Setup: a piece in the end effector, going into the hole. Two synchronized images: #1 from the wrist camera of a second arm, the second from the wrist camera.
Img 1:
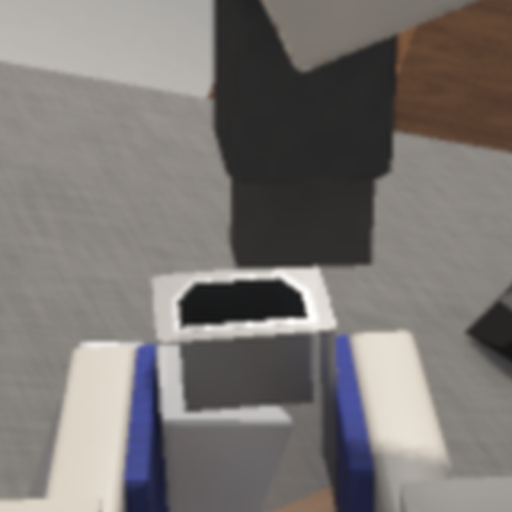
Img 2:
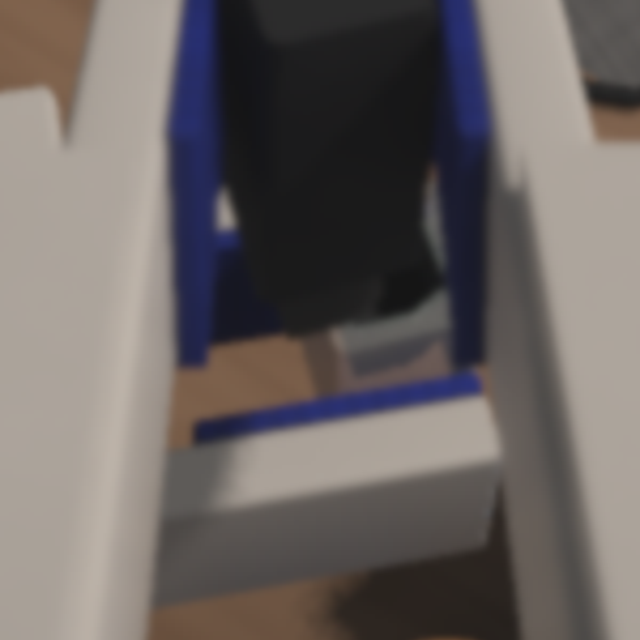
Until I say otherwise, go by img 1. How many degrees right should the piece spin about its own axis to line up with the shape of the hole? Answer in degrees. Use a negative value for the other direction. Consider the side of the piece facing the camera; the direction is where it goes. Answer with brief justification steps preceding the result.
Across its tip, its midline runs from (230, 250) to (362, 245)
Matched to the hole, that would run from (230, 249) to (362, 246)
So it's rolled about 2° right
=> -2

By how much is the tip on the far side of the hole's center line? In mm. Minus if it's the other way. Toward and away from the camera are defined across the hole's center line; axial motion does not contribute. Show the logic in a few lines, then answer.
Img 1: tip at (296, 248), hole at (241, 301)
Img 2: tip at (317, 270), hole at (384, 259)
Let g be the gap along the axis, d the offset away from img 1's camera, and s the offset to the right in img 1
s ≈ 5.7 mm
In img 1 it looks 4.8 mm out along the axis: 0.89 g + 0.46 d - 0.01 s = 4.8
In img 2 it looks -6.3 mm across the axis (right is positive): 0.97 d + 0.23 s = -6.3
Solving: g = 9.5 mm, d = -7.8 mm
=> -7.8

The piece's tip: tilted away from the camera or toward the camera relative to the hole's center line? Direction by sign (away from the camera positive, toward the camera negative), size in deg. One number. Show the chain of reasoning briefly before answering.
If it were straight, the piece would be seen about 65° from end-on
It's seen about 66° from end-on
Its back end leans 66 - 65 = 1° away from the camera, so its tip points toward the camera
=> -1

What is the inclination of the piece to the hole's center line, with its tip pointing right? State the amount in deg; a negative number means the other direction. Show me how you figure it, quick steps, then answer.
Tip at (296, 248)
10 mm back along its center line: (299, 150)
If it were straight, that would be at (293, 151)
The difference has a component of 5.3 px right
At about 10.71 px/mm, that's 5.3 / 10.71 = 0.5 mm
Its back end leans asin(0.5 / 10) = 3° that way, so its tip points left
=> -3
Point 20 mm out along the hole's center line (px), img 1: (232, 119)
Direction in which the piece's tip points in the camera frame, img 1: [-0.01, 0.93, 0.37]
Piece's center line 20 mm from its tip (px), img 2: (321, 156)
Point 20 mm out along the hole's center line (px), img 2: (387, 143)
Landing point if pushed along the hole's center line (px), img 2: (318, 322)
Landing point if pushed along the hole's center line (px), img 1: (299, 335)
